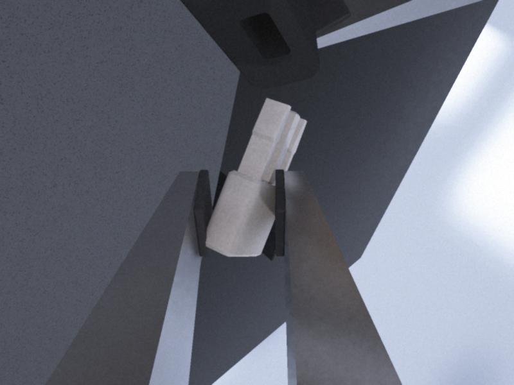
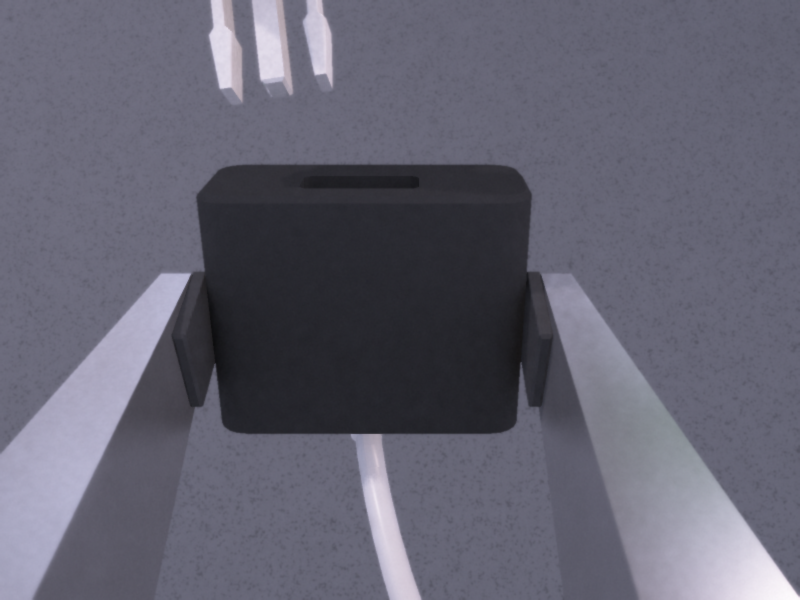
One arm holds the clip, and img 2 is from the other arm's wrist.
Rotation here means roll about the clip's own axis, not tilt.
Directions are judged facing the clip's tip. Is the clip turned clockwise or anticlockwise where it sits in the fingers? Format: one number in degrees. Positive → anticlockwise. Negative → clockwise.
-22
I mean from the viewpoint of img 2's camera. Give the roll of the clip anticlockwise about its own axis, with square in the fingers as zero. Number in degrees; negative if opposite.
-22
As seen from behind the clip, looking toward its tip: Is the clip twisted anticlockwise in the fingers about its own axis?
yes
